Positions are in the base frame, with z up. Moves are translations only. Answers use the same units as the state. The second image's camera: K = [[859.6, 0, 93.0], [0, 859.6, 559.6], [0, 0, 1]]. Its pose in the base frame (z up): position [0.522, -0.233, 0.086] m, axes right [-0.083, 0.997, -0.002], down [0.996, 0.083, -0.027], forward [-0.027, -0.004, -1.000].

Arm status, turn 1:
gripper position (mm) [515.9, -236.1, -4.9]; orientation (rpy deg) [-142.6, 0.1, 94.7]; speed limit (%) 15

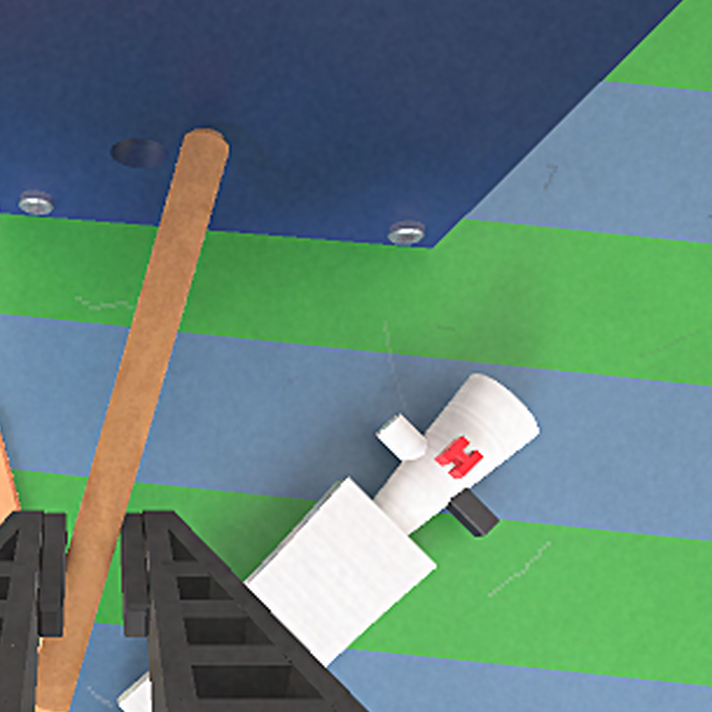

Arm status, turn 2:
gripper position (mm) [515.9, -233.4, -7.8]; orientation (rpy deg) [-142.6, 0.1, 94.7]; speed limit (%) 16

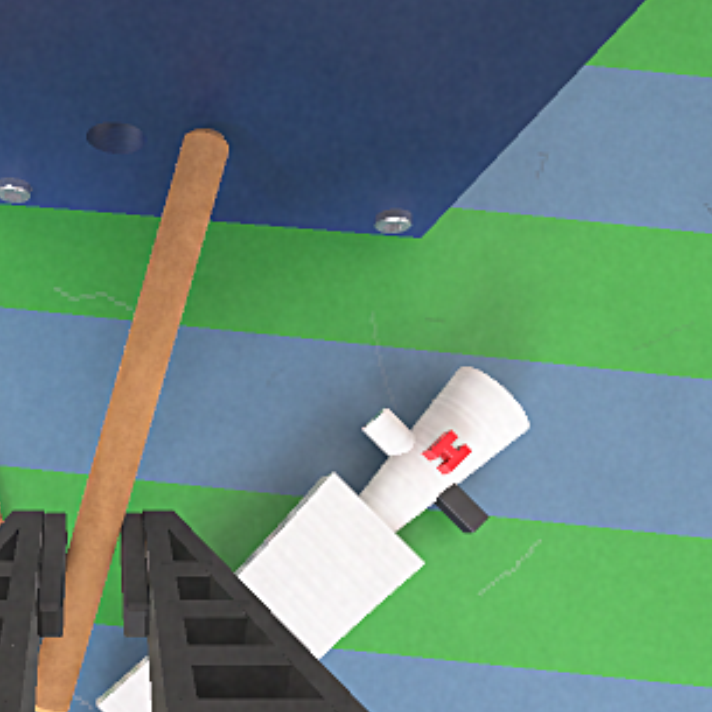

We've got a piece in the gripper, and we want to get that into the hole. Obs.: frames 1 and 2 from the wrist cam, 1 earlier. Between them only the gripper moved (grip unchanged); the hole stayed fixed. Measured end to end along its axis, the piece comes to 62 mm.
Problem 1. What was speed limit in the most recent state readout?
16%

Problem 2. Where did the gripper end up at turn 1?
[515.9, -236.1, -4.9]
